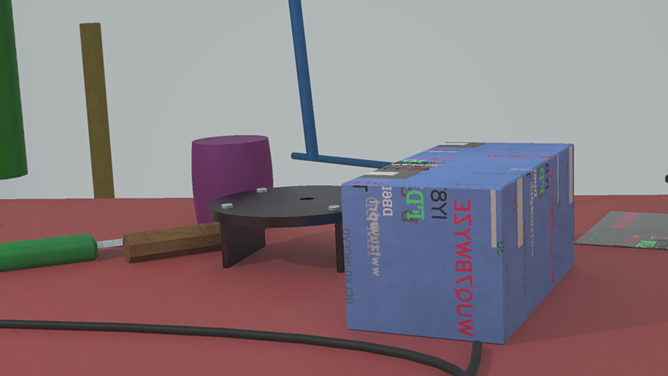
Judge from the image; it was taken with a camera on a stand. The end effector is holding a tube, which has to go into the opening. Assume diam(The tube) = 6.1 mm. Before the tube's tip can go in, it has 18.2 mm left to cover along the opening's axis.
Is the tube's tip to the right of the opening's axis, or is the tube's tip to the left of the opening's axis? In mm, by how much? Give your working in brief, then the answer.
Lower end at (313, 159), opening at (306, 198)
Gap along the axis ≈ 18.2 mm
Pushed straight in, it lands at (314, 194)
Its miss has a component of 8.3 px right
Scale that way ≈ 1.98 px/mm
Offset = 8.3 / 1.98 = 4.2 mm
Final answer: right, 4.2 mm

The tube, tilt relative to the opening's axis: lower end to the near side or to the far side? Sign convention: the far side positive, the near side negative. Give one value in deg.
5
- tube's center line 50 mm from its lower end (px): (301, 61)
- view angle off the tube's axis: 77°
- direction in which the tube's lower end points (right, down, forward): [0.11, 0.96, 0.25]
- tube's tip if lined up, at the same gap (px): (304, 162)
